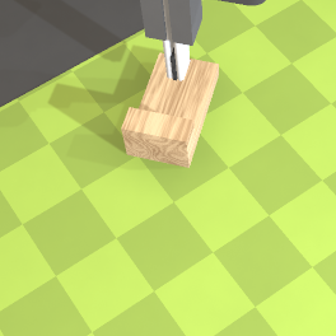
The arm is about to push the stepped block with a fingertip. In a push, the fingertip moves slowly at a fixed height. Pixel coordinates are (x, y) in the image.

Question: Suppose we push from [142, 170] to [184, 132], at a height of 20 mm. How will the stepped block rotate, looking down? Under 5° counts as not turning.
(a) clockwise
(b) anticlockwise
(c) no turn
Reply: b
